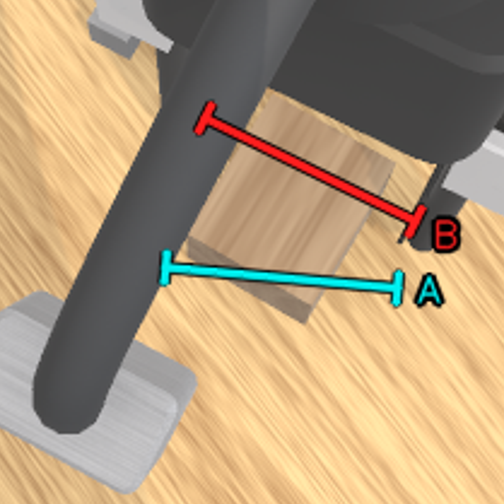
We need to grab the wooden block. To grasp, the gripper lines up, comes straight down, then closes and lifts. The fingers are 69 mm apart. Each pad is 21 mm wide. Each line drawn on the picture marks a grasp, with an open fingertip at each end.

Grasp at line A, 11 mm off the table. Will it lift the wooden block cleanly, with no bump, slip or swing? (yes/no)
yes
